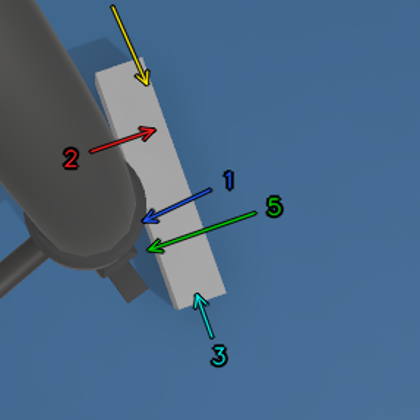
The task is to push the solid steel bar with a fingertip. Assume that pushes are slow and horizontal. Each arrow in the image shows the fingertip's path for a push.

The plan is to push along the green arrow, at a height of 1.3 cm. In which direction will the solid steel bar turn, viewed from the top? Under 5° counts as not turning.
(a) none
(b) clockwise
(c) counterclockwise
b
